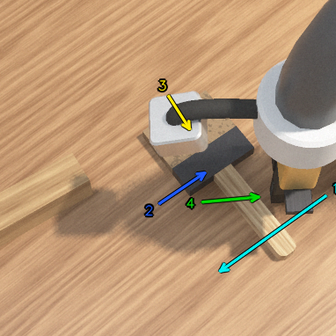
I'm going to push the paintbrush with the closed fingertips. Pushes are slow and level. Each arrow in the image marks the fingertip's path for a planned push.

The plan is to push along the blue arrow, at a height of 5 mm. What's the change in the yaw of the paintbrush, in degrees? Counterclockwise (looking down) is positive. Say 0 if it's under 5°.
0
